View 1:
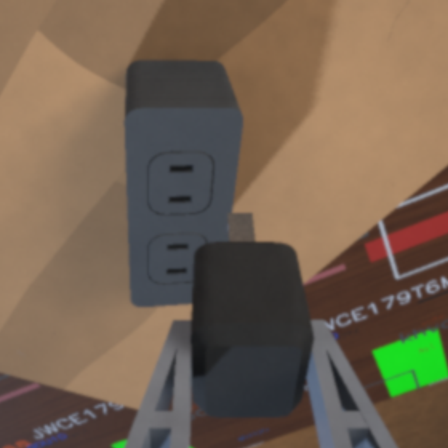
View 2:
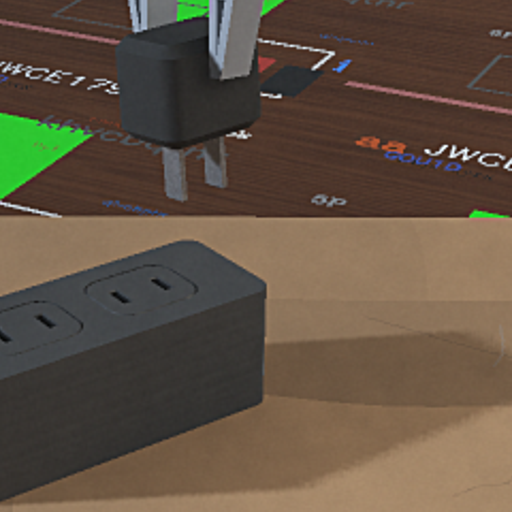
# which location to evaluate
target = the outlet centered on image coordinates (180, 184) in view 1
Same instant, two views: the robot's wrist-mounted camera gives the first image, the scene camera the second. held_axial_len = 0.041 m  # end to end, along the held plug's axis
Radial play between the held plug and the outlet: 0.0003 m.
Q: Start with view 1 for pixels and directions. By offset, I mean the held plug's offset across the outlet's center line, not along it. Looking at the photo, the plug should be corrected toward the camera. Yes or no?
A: No
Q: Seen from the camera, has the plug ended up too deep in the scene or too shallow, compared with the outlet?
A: Too shallow
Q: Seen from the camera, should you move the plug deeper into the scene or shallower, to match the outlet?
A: Deeper
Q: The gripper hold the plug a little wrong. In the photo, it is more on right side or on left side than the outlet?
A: Right side
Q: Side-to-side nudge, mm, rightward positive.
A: -14.1 mm
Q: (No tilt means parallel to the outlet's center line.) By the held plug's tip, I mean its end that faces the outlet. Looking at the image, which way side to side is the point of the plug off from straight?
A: Right
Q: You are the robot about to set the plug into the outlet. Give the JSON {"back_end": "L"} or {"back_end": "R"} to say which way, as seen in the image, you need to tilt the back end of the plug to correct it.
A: {"back_end": "R"}
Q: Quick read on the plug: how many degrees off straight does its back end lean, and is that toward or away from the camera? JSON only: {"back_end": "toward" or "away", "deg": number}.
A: {"back_end": "toward", "deg": 2}
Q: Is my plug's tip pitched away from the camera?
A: Yes.
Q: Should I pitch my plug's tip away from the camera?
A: No.
